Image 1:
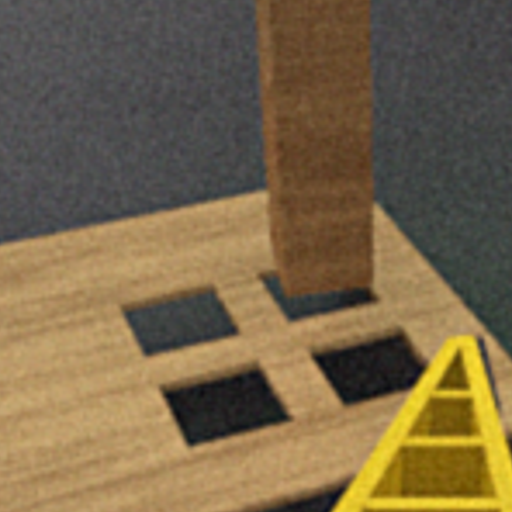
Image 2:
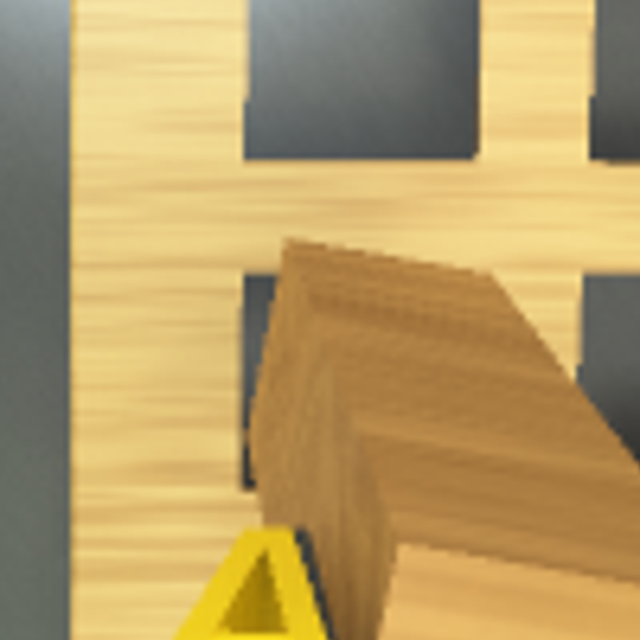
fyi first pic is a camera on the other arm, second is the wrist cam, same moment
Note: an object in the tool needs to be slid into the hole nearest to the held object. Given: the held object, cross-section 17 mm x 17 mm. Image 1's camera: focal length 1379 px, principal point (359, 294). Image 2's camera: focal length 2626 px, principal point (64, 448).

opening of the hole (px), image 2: (354, 383)
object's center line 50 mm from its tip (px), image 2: (441, 523)
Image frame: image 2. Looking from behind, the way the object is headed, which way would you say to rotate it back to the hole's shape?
Counterclockwise.
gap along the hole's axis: 6.8 mm
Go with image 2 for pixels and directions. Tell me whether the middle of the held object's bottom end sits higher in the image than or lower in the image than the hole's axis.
higher
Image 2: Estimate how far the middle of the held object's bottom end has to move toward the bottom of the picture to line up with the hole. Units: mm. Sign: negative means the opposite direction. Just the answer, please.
3.8
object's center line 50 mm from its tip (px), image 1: (311, 23)
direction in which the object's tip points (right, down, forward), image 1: [0.02, 0.84, 0.55]
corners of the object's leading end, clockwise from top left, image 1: (271, 251), (355, 240), (374, 285), (286, 297)
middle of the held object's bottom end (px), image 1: (321, 267)
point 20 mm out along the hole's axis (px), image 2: (375, 441)
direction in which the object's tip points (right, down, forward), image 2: [0.02, -0.24, 0.97]
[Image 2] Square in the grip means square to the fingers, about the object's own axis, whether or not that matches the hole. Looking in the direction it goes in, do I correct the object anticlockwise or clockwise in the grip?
anticlockwise
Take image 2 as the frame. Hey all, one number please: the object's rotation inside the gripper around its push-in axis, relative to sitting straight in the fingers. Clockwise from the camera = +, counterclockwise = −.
10°
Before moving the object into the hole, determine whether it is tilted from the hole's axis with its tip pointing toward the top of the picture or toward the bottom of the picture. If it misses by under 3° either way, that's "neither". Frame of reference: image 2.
neither
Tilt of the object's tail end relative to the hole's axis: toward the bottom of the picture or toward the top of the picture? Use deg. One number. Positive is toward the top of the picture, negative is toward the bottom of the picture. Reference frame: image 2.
0
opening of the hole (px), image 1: (317, 287)
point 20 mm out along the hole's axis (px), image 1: (314, 198)
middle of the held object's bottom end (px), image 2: (368, 356)
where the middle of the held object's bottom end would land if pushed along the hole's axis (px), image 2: (361, 339)
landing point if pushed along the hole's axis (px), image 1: (322, 297)
